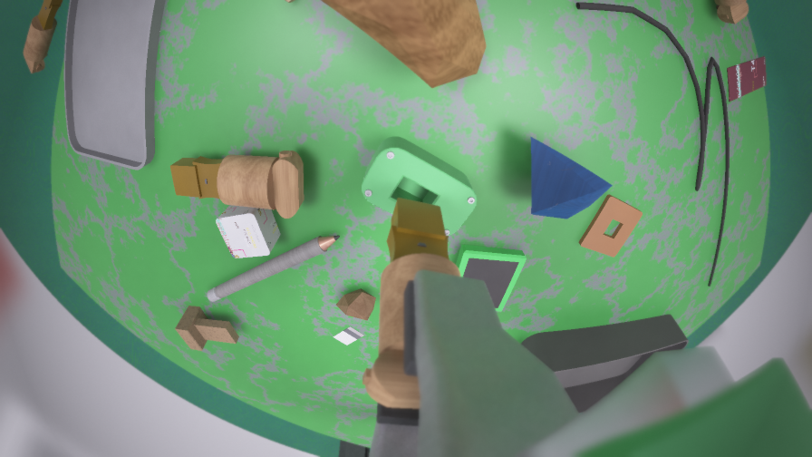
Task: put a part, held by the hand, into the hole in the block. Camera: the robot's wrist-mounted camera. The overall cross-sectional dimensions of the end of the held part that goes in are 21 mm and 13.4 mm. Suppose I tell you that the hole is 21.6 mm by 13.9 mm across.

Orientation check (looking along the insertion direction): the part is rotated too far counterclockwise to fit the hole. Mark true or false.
True
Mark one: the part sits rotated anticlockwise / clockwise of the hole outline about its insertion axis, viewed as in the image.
anticlockwise
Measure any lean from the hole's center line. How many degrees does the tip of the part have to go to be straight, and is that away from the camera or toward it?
8°, away from the camera
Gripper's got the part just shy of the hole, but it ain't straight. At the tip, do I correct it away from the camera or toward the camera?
Away
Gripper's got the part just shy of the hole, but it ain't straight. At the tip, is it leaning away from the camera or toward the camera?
Toward
